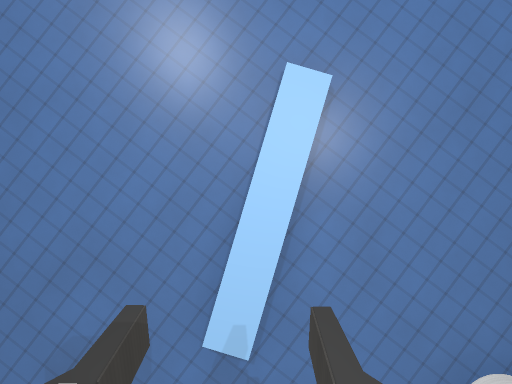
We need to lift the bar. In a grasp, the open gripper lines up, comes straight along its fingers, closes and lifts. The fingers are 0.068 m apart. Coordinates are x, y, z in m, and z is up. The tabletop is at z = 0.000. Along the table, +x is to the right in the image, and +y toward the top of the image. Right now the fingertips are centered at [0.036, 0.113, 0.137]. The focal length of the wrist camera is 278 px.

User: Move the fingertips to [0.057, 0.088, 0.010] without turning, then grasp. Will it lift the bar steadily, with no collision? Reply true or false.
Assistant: false
